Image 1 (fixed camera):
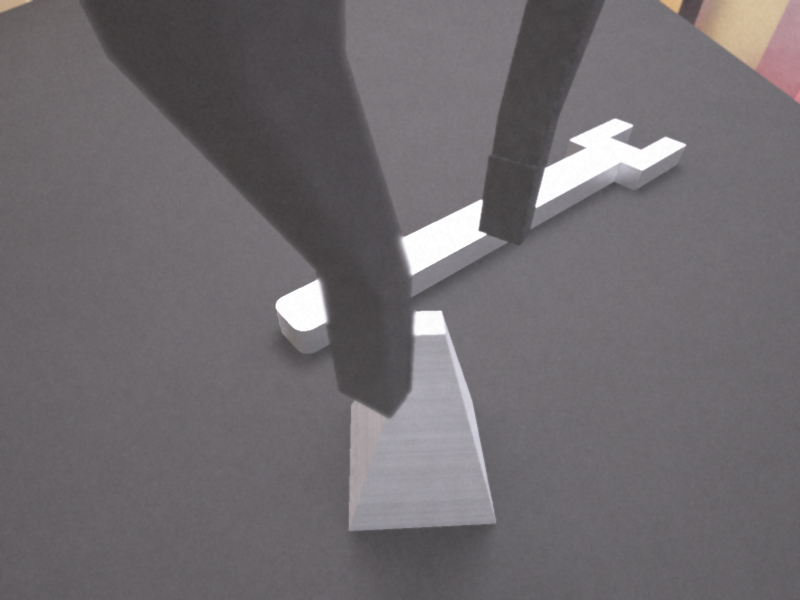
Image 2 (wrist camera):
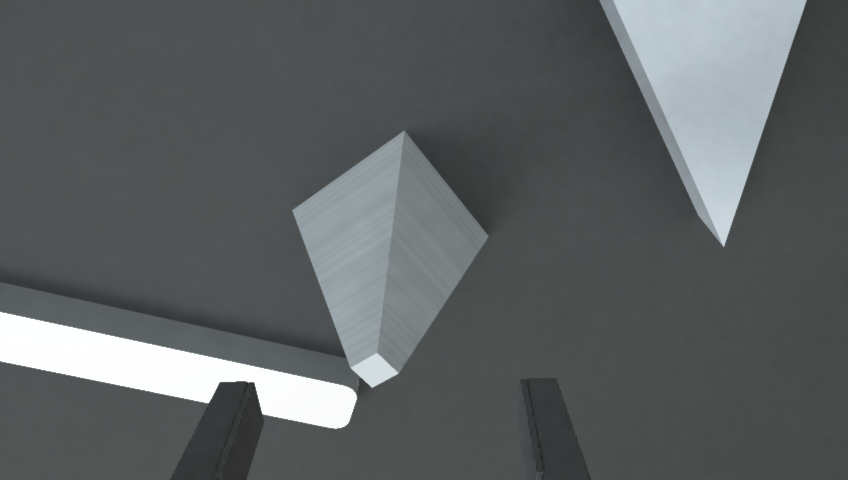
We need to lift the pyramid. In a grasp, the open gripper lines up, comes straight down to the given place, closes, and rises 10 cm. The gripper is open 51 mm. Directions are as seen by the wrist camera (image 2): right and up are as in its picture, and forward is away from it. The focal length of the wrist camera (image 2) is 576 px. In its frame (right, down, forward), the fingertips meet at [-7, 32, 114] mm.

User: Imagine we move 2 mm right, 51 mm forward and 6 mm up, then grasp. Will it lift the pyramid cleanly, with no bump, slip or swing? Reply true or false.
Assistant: false

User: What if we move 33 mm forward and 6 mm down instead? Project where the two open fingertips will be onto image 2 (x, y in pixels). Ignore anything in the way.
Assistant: [296, 387] and [497, 385]

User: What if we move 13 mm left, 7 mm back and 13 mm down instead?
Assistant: [180, 479] and [454, 477]
